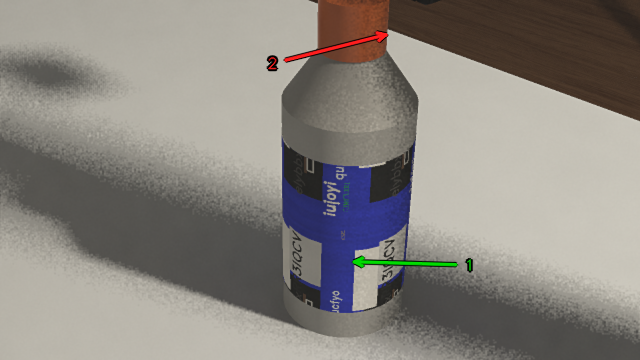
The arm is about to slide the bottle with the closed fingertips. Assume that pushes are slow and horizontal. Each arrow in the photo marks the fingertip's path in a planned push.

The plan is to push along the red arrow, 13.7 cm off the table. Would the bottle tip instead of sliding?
Yes.
